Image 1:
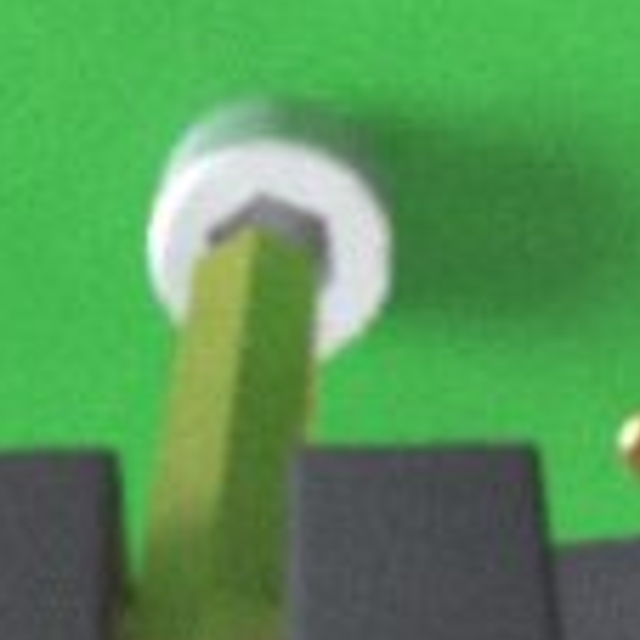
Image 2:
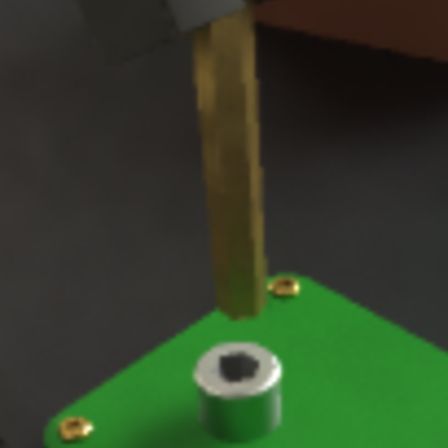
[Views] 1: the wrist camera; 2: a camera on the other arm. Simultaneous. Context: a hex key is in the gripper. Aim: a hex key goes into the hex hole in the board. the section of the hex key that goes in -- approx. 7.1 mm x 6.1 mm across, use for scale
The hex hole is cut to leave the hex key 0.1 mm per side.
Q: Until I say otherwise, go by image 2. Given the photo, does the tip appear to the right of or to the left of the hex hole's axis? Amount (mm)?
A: 1.4 mm right
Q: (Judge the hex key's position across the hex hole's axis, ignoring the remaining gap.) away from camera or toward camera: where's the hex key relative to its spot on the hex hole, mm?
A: toward camera, 1.4 mm
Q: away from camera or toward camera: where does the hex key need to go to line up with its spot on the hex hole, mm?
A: away from camera, 1.4 mm
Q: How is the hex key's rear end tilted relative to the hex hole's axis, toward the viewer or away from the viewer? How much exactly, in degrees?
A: 1° away
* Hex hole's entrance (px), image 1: (271, 257)
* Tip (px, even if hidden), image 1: (258, 290)
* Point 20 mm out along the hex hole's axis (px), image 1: (260, 383)
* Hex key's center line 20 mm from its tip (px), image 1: (240, 432)
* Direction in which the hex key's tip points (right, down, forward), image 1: [0.05, -0.38, 0.92]
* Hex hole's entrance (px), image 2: (236, 367)
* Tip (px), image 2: (242, 308)
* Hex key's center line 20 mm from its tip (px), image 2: (232, 177)
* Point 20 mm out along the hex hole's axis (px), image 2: (227, 252)
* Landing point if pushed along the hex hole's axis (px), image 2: (246, 373)
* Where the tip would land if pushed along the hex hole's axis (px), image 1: (264, 221)
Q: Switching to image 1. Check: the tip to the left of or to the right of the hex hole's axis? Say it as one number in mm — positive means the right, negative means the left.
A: -0.5
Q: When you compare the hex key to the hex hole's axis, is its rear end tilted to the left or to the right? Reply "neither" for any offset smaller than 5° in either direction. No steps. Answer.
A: neither
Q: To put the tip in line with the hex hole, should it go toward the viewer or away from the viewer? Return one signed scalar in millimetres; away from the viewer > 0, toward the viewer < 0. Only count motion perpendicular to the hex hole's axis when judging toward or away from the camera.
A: 1.9
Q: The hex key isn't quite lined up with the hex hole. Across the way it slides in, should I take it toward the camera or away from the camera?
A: away
